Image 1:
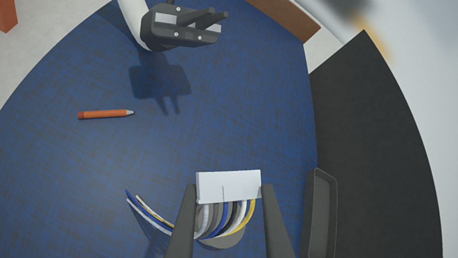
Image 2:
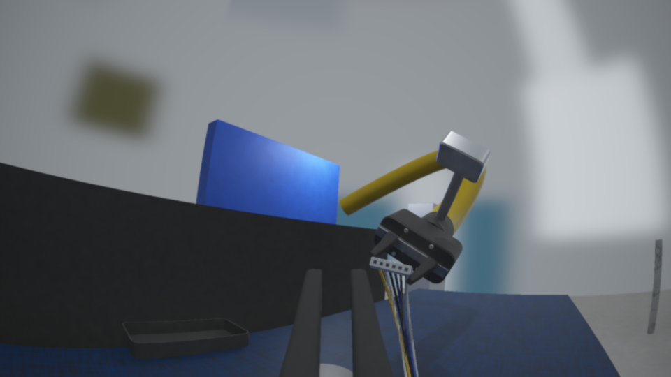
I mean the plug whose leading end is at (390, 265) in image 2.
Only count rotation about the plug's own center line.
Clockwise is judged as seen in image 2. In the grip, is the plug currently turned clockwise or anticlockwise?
anticlockwise
